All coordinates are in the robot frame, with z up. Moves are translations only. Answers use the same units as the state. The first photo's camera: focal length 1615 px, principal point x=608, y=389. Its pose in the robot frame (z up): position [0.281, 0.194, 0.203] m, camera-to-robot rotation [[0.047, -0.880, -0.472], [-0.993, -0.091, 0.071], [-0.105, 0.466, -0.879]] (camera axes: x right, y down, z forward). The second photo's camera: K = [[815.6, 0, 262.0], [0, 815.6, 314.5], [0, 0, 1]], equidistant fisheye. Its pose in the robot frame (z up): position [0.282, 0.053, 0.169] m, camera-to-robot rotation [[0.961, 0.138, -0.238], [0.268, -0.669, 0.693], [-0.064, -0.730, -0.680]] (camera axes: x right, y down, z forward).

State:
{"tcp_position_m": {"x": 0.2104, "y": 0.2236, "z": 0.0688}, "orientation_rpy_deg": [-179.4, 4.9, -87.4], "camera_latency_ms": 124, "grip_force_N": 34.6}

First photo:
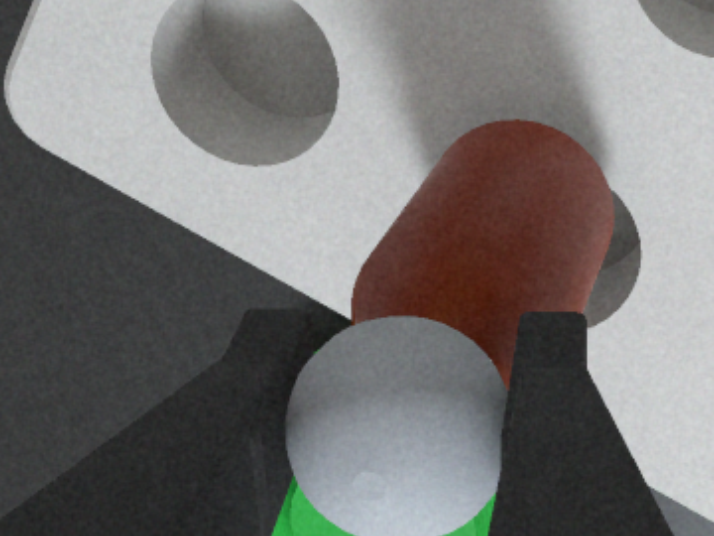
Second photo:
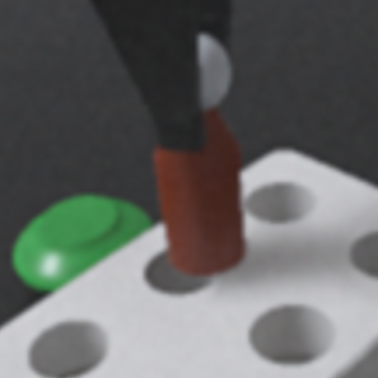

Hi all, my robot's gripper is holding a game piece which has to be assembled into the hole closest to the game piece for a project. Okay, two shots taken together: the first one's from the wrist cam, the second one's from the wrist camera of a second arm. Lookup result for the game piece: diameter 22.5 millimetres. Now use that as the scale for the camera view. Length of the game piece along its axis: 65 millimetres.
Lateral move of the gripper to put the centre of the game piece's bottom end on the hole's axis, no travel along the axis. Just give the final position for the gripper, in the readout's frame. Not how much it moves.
{"x": 0.2034, "y": 0.2208, "z": 0.0688}
